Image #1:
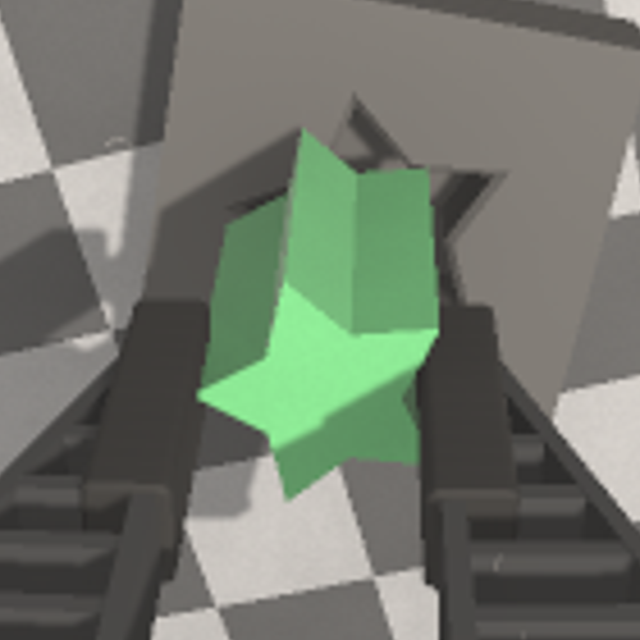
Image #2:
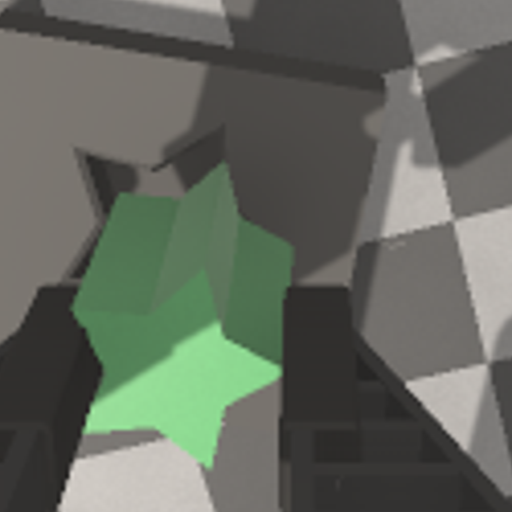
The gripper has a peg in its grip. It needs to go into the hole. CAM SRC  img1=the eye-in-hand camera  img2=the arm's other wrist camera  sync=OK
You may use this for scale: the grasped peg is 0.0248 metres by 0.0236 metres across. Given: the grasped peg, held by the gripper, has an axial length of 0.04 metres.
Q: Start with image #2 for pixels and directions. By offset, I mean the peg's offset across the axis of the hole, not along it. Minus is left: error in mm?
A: 4.5 mm
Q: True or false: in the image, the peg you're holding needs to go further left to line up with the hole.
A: True
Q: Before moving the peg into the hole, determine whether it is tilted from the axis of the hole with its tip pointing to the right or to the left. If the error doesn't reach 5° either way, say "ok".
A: ok
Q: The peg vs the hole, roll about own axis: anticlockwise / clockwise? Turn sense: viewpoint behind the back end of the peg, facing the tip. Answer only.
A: Anticlockwise
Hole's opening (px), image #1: (373, 231)
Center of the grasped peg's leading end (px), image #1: (337, 226)
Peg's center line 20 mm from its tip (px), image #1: (332, 303)
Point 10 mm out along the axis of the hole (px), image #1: (373, 268)
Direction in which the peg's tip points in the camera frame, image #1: [0.01, -0.44, 0.90]
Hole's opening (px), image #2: (167, 233)
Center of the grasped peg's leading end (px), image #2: (198, 245)
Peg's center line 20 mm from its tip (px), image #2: (186, 302)
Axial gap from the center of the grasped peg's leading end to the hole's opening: 1.2 mm
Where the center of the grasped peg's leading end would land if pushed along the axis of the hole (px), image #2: (198, 242)
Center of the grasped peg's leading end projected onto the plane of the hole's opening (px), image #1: (337, 221)
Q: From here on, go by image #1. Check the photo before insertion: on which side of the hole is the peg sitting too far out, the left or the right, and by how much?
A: The left, 4.3 mm
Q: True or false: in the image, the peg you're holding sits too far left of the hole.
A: True
